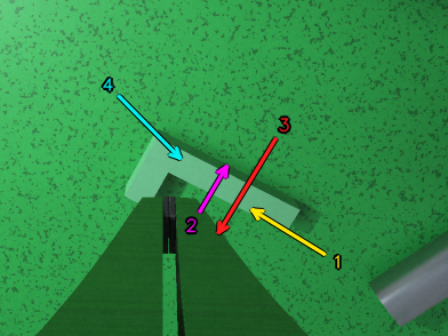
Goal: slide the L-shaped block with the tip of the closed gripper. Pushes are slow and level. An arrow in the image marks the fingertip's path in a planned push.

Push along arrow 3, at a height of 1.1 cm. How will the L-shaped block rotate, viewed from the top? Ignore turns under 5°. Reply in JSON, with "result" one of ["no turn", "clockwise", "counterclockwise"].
{"result": "clockwise"}
